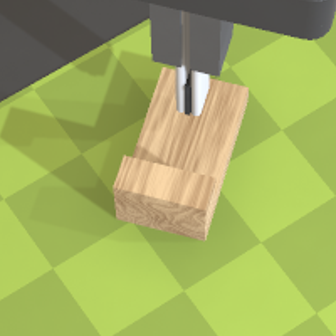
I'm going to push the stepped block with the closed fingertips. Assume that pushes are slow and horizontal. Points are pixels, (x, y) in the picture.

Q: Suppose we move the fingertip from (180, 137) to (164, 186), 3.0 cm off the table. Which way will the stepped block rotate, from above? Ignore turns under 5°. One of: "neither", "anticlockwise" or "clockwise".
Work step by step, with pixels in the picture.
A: In the picture, it goes mostly down.
The center of mass is at (178, 162). Projected to the push's height, it's at (178, 146).
The push's line passes through the center of mass.
Pushing down, through the center of mass, slides it with almost no turn.
Answer: neither
